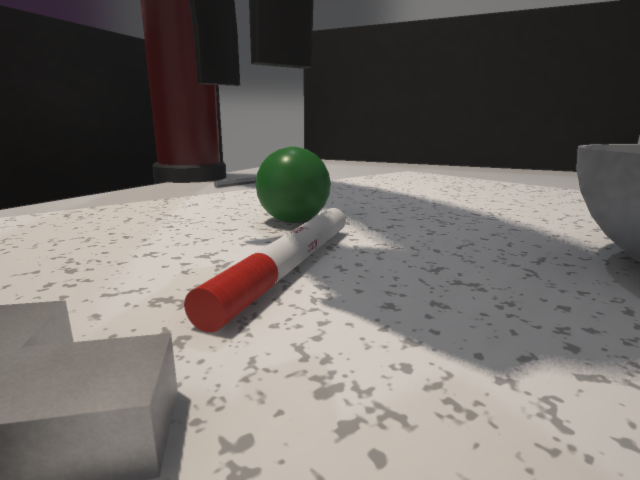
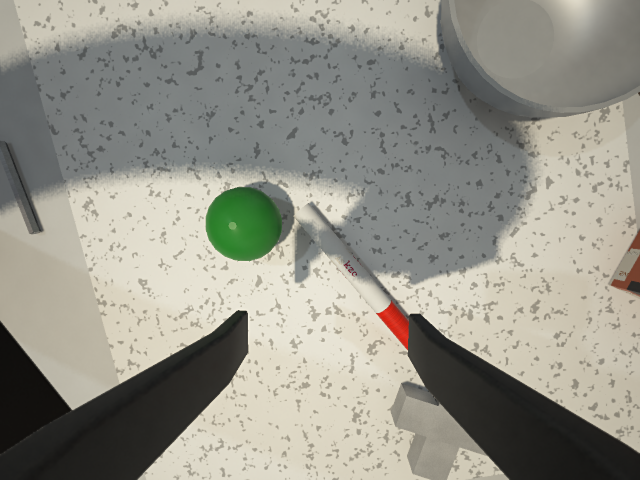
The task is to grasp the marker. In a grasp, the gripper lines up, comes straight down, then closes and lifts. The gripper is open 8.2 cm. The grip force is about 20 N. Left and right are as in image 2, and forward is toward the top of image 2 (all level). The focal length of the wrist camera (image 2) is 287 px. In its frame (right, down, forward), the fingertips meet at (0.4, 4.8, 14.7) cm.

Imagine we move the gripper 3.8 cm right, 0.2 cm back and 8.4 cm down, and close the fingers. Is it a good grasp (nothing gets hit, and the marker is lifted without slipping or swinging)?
Yes

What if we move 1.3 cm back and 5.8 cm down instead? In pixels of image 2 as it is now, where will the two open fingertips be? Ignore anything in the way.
(271, 316) and (385, 318)

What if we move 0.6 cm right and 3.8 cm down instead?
(274, 308) and (402, 310)

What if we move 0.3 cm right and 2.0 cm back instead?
(254, 370) and (413, 374)

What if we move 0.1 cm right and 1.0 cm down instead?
(254, 323) and (404, 326)
